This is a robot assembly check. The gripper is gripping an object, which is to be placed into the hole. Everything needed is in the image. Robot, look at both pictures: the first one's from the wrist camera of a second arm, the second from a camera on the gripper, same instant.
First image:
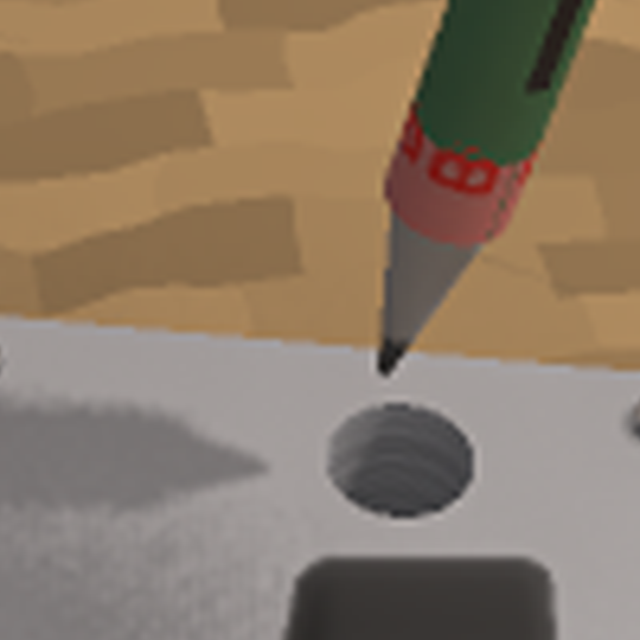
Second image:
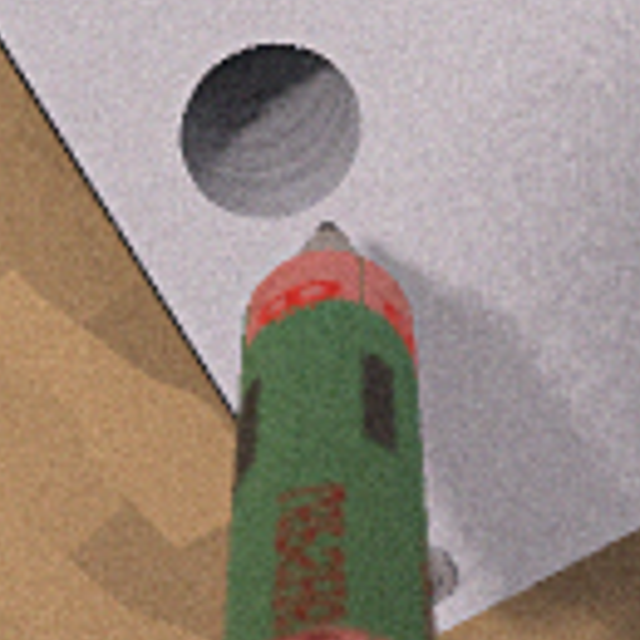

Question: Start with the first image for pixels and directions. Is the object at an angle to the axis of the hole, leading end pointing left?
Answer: Yes
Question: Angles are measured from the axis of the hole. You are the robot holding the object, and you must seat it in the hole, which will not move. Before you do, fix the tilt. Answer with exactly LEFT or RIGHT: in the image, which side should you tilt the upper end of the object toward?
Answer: LEFT
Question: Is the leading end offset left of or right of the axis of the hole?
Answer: Left
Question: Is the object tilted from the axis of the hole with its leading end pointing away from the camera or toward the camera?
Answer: Toward
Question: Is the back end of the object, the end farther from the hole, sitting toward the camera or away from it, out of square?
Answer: Away from it
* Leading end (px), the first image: x=383, y=371
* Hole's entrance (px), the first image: x=400, y=460
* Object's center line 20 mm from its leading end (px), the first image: x=454, y=181
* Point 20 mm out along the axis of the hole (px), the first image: x=419, y=291
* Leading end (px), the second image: x=328, y=228
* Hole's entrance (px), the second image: x=271, y=132
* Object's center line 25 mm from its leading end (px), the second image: x=328, y=377
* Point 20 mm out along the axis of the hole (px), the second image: x=323, y=271
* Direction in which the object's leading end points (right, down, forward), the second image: [0.00, -0.55, 0.84]
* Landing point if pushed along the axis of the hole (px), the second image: x=298, y=151
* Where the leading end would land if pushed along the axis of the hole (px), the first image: x=373, y=466
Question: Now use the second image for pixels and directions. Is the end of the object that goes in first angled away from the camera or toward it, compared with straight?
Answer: away
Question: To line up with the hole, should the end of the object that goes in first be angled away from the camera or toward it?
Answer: toward
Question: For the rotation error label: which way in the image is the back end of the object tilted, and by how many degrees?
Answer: Left, 6.8°
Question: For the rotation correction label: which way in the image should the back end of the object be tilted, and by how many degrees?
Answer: Right, 6.8°
